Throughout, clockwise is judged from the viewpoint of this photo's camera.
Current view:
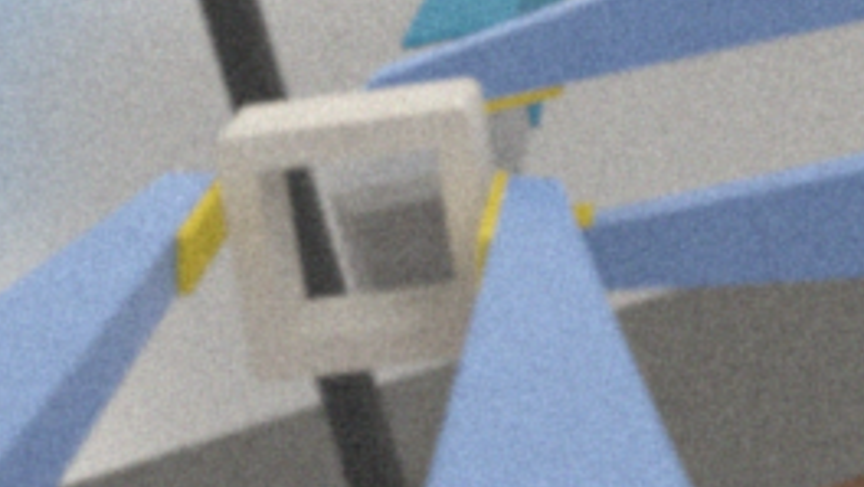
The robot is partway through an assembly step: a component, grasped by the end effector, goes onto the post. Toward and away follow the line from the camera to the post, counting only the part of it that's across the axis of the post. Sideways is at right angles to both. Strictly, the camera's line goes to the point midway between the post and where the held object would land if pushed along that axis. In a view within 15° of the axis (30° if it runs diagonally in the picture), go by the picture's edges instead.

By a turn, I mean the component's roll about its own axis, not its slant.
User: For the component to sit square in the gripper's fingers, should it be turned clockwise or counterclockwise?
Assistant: Clockwise

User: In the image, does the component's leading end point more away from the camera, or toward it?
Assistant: Away

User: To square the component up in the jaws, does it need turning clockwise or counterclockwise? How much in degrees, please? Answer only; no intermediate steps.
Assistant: 8° clockwise
